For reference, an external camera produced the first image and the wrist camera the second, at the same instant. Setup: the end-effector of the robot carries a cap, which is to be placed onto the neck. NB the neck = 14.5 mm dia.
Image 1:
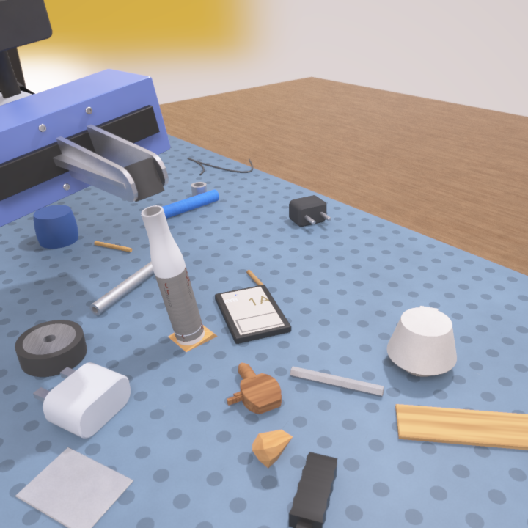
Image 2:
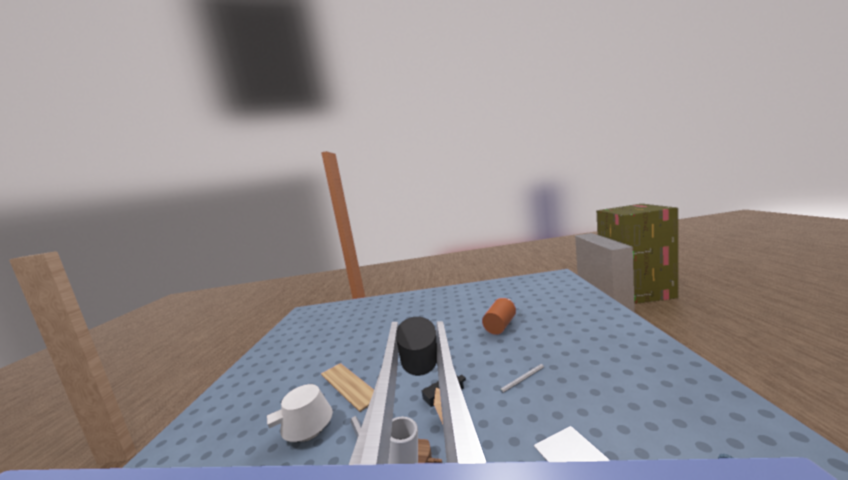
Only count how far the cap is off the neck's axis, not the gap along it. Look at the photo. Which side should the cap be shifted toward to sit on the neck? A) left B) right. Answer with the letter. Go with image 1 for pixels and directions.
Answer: A
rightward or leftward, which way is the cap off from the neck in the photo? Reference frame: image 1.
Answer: rightward
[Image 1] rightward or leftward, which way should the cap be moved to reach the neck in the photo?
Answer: leftward
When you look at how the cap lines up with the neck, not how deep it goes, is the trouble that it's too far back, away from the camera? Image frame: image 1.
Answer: No
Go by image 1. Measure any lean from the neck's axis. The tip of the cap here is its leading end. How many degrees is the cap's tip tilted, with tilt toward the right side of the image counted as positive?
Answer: 6°
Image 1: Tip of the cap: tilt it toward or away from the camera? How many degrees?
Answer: Away, 24°
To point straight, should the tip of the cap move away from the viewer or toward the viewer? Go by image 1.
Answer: away
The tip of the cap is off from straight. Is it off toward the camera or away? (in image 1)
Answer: toward
